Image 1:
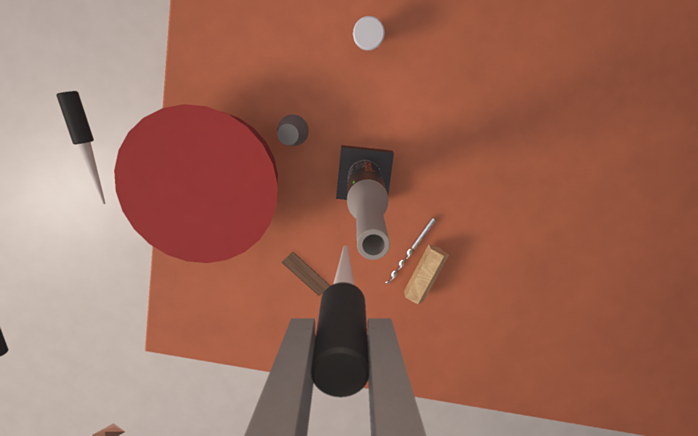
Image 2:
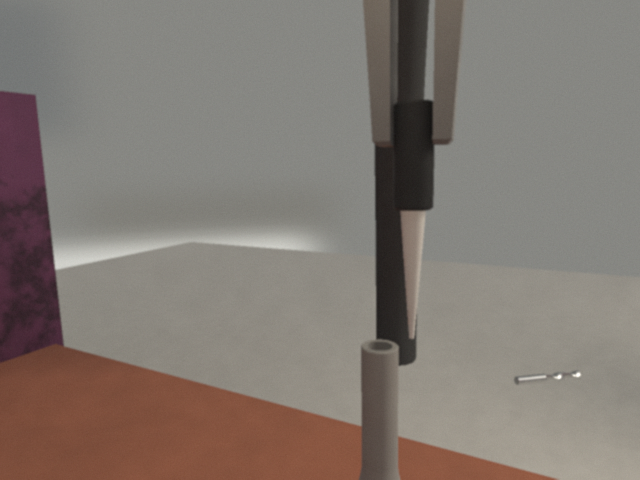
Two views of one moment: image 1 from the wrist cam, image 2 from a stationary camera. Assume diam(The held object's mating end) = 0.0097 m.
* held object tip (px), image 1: (345,247)
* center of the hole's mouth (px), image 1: (373,244)
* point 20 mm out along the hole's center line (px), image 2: (379,299)
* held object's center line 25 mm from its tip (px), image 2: (412,277)
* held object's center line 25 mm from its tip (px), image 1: (344,269)
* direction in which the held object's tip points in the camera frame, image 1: [0.00, -0.29, 0.96]

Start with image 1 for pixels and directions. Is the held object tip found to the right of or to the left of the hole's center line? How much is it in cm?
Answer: 1.31 cm left
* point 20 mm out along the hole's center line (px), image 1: (375,261)

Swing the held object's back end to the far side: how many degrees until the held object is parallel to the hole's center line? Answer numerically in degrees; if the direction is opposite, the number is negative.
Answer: 0
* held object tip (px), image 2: (411,337)
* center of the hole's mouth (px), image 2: (379,345)
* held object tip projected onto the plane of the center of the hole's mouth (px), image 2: (411,349)
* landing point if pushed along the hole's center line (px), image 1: (345,243)
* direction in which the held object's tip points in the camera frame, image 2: [0.02, 0.99, 0.16]

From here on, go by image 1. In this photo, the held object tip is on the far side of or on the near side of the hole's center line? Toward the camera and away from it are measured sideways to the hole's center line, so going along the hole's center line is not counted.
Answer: near side
